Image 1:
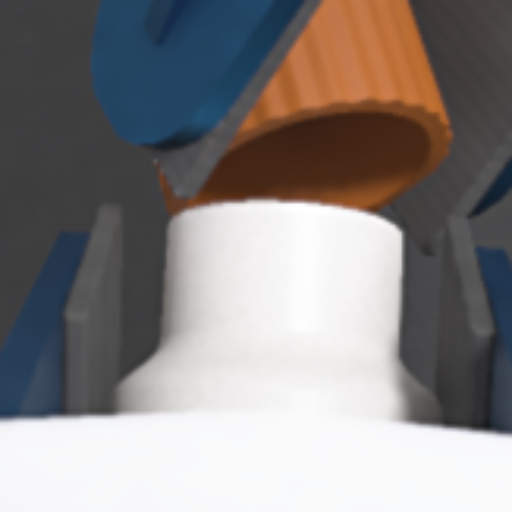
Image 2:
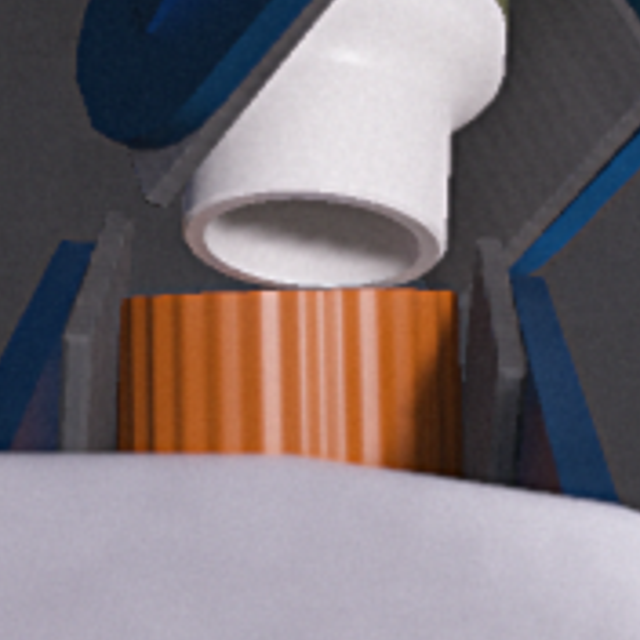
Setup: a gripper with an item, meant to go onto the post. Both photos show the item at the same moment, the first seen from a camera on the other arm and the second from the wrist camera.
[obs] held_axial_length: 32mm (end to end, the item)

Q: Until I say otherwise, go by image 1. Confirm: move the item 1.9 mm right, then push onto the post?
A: No. That move goes the wrong way. Tilt the item's rear end 17° right and 12° to the near side, pivoting on its leading end. Shift the item 1.9 mm left. Then guide it straight on.
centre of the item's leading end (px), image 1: [311, 175]
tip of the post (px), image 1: [285, 228]
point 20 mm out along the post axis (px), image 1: [297, 1]
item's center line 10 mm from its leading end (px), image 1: [281, 74]
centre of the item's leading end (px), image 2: [286, 296]
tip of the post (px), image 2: [312, 244]
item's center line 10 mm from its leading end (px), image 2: [289, 438]
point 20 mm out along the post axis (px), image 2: [292, 511]
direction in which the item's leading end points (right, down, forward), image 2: [-0.02, -0.99, 0.13]
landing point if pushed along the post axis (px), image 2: [291, 237]
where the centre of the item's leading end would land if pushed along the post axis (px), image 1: [308, 230]
